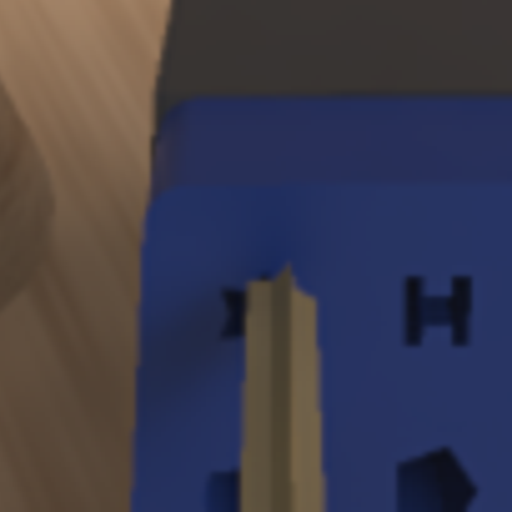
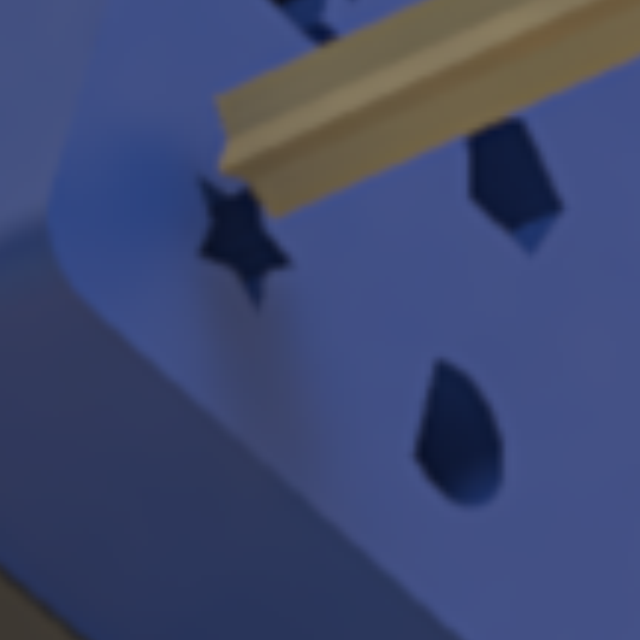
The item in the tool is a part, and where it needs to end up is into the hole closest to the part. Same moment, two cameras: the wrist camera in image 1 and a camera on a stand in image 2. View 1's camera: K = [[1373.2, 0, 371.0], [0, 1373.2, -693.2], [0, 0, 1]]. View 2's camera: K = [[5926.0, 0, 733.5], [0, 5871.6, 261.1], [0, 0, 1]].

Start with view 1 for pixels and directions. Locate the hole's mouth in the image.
[252, 313]

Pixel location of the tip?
[278, 300]

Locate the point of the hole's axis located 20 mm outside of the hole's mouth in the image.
[248, 446]

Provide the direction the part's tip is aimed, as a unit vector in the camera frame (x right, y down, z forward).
[-0.07, 0.08, 0.99]

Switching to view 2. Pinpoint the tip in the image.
[252, 154]

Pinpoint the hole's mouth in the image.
[241, 237]

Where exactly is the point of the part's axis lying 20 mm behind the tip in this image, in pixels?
[525, 29]

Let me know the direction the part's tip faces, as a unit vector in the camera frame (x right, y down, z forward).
[-0.79, 0.33, 0.52]

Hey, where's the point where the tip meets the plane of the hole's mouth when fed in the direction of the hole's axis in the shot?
[216, 170]

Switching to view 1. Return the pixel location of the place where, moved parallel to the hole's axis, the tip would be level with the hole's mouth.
[278, 285]

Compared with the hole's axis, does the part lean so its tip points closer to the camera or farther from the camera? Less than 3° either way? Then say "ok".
ok

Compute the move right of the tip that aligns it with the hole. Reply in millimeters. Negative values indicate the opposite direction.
-2.8

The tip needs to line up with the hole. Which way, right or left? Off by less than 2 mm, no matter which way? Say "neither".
Left

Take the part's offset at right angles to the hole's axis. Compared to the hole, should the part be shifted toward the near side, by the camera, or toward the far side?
Toward the far side, 2.9 mm.

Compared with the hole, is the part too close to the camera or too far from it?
Too close

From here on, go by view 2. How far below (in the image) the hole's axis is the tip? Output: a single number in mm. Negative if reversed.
-4.0

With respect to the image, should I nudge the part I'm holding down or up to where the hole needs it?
down
